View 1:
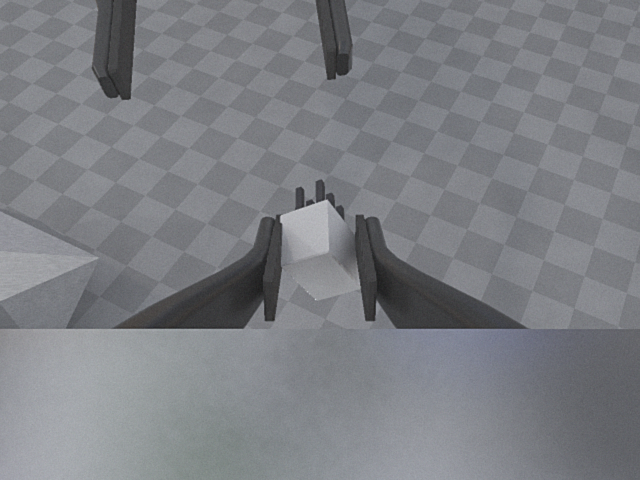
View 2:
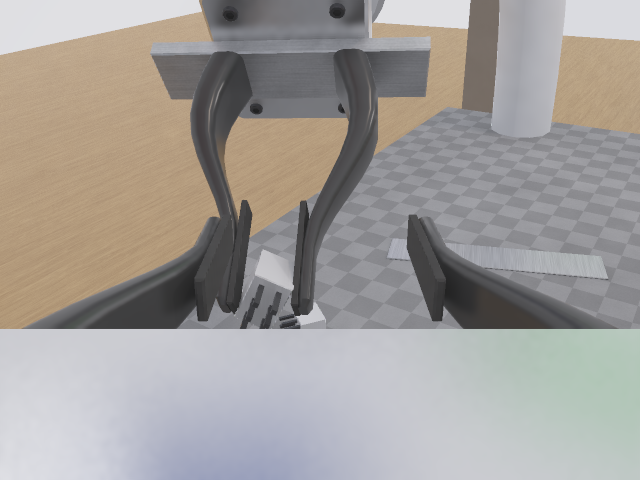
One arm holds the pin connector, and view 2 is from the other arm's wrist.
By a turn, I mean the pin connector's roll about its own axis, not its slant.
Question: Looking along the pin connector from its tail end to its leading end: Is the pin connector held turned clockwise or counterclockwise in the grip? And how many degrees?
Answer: counterclockwise, 27.0°
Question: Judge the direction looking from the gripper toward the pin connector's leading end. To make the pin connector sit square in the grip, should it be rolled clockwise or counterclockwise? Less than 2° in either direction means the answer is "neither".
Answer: clockwise
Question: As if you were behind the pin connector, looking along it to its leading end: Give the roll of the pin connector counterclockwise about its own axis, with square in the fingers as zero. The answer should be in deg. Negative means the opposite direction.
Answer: 27.0
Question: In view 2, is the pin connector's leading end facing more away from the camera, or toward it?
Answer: toward
